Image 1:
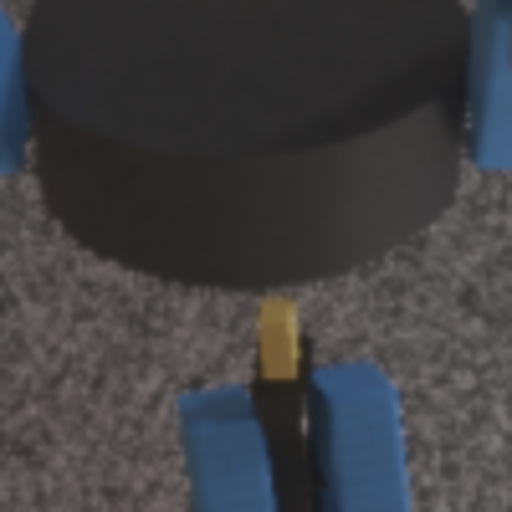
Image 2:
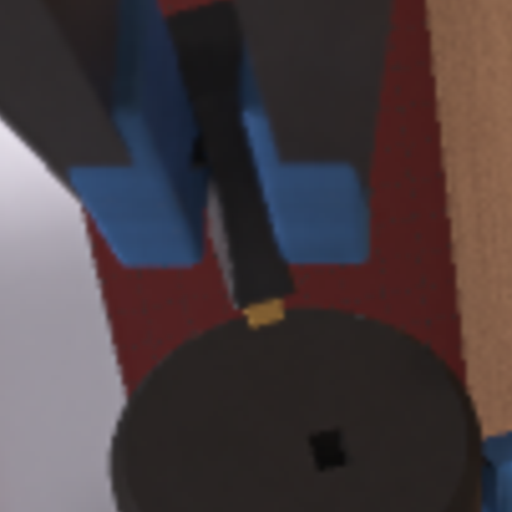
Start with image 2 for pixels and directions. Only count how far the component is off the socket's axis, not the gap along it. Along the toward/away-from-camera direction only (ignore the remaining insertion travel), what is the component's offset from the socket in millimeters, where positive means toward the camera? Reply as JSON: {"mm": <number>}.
{"mm": -3.1}

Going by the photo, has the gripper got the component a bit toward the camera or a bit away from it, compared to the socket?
A bit away from the camera, 3.1 mm.

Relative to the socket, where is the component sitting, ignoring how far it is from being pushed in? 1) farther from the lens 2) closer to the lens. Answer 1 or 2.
1

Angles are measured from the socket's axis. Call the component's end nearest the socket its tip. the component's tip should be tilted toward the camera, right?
yes

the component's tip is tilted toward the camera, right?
no

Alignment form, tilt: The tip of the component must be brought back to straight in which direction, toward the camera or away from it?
The tip must be brought back 6° toward the camera.

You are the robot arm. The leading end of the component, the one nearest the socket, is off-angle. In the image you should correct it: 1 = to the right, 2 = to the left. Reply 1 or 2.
2

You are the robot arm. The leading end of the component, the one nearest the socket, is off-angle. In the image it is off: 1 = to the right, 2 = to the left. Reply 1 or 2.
1

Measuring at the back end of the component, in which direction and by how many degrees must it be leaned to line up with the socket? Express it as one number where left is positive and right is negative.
-3°

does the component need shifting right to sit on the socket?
yes

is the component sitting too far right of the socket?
no

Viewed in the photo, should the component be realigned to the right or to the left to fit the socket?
Right
